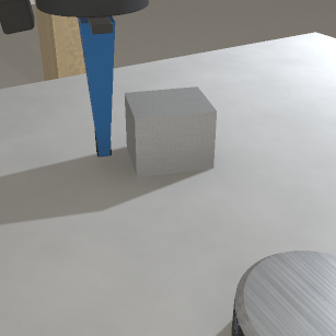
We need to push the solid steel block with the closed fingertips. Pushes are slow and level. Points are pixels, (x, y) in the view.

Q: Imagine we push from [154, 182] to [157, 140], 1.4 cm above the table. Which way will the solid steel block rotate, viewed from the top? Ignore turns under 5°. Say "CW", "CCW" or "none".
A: CW
